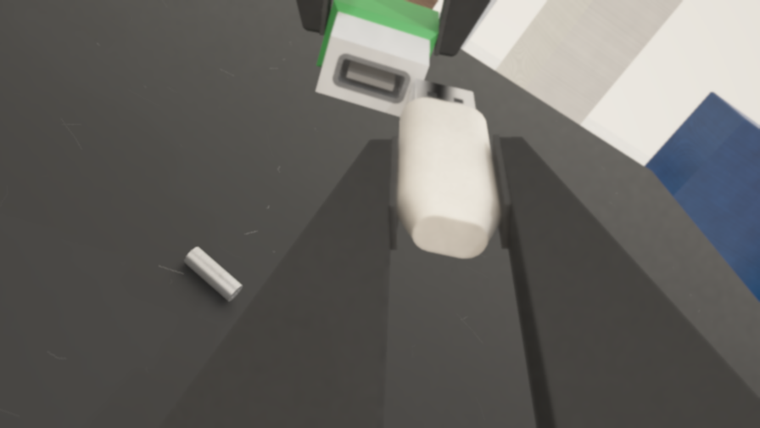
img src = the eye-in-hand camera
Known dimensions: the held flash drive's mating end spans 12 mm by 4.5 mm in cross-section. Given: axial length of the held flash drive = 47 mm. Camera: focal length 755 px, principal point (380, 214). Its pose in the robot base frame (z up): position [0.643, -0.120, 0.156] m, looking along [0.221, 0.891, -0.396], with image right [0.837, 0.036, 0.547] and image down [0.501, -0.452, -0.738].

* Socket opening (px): (371, 78)
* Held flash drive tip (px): (441, 94)
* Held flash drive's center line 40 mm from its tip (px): (448, 211)
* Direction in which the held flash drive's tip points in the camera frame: [0.04, -0.58, 0.81]
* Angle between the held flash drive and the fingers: 0°
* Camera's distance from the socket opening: 15.2 cm
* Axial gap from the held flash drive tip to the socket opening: 1.0 mm
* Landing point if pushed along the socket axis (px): (441, 92)
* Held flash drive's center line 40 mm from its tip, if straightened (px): (441, 209)
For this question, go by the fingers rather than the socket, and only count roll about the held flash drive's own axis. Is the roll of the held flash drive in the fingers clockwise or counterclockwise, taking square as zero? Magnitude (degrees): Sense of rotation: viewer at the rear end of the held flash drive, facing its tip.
Clockwise, 16°
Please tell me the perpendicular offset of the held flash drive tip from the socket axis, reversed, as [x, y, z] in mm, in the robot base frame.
[-13.0, 0.0, -5.4]
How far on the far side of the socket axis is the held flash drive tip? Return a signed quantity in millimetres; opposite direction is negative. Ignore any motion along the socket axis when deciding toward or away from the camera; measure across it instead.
1.7
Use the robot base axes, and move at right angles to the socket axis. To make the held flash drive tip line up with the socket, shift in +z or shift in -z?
-z
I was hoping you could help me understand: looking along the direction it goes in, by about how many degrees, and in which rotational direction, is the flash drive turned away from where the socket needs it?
3° counterclockwise
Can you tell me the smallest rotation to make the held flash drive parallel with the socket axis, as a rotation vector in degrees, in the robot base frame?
[0, 0, -1]
